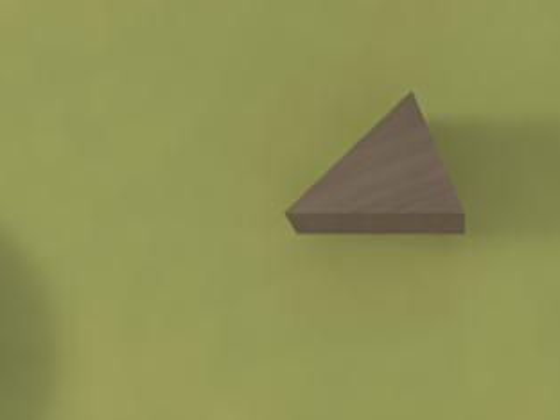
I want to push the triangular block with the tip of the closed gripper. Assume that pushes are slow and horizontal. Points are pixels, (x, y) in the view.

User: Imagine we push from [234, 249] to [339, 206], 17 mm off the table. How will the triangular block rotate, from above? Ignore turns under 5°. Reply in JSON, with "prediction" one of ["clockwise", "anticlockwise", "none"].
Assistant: {"prediction": "none"}
